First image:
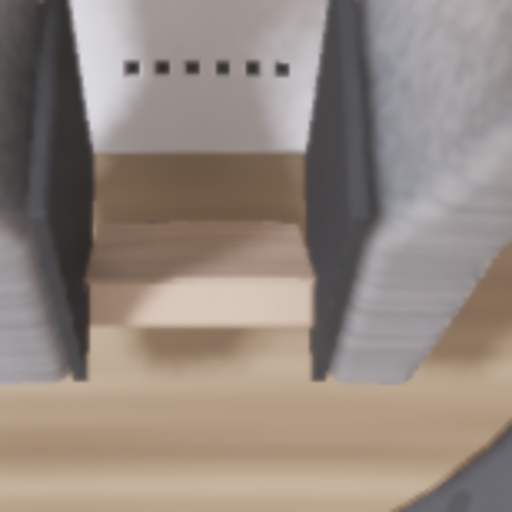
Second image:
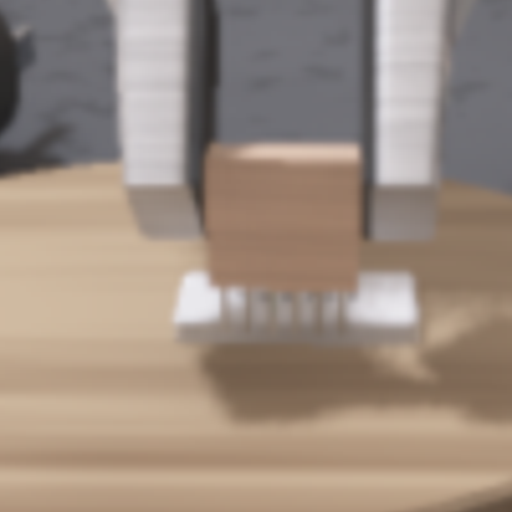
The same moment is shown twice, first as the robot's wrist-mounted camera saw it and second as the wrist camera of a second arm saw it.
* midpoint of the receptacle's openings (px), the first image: (207, 68)
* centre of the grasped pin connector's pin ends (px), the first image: (195, 224)
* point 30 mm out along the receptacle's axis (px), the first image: (210, 105)
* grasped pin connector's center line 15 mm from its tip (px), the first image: (199, 276)
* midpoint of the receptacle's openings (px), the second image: (297, 295)
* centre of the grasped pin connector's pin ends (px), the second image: (283, 333)
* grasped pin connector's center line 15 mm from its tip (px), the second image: (283, 206)
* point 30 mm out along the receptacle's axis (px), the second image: (293, 44)
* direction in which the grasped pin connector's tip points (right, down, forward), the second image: [0.00, 0.92, 0.40]
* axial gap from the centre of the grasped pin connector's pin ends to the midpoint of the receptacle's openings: 1.2 mm
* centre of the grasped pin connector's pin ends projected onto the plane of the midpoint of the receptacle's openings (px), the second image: (283, 343)
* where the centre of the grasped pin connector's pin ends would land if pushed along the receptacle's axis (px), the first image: (195, 221)
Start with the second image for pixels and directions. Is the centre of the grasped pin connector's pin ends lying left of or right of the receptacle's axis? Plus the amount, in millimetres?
1.6 mm left
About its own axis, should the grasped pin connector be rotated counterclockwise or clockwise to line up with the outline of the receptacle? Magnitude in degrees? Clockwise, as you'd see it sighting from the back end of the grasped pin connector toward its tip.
0 deg
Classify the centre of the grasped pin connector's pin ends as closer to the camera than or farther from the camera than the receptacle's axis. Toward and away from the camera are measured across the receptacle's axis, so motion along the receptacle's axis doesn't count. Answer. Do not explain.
closer
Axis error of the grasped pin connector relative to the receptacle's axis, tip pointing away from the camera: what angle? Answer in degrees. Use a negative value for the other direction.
+4
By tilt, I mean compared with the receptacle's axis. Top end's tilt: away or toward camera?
toward
